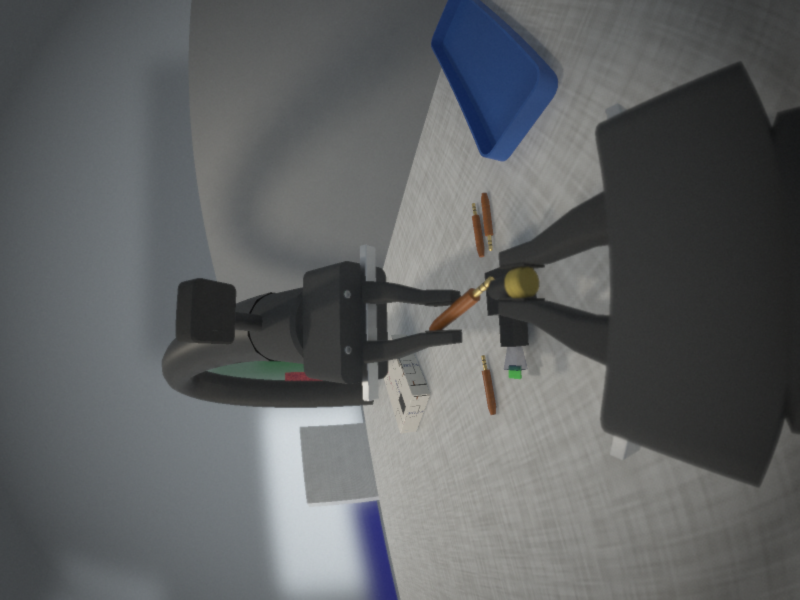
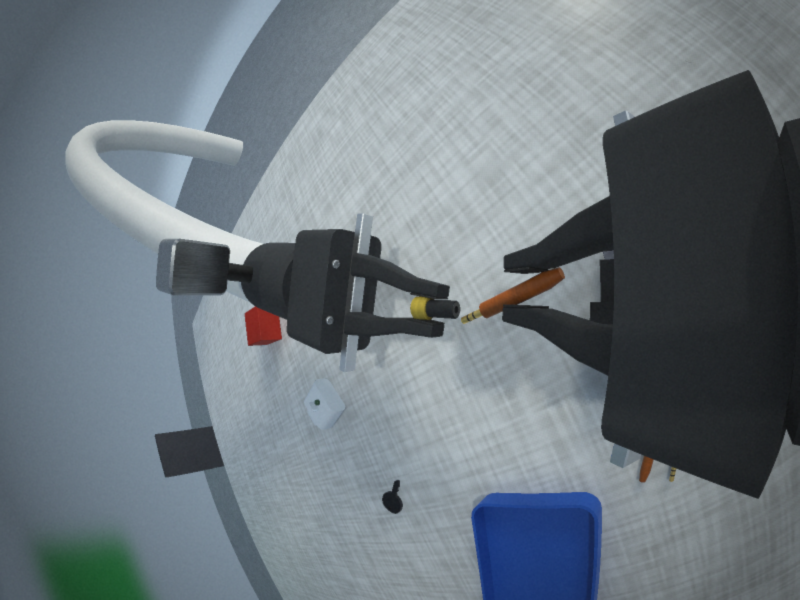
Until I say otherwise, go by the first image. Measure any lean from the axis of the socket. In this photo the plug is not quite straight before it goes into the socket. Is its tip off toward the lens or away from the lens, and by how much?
Away from the lens, 17°
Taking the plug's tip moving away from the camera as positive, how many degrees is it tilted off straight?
17°
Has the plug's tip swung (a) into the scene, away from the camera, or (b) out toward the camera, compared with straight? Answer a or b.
a
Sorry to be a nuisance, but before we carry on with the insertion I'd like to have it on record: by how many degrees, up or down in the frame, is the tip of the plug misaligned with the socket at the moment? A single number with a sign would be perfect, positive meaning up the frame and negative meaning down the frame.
+20°
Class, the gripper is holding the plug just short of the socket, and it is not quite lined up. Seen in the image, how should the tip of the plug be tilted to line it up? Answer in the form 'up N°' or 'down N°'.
down 20°
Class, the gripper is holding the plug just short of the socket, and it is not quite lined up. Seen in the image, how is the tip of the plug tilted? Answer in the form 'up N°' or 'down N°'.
up 20°
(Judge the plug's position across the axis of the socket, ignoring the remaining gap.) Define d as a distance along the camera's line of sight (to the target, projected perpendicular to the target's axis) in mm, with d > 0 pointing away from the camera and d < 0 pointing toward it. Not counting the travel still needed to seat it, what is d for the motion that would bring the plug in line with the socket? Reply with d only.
-2
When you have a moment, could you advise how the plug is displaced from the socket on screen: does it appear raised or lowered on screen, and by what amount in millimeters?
Raised, 5 mm
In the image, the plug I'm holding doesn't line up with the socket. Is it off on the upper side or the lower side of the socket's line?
upper
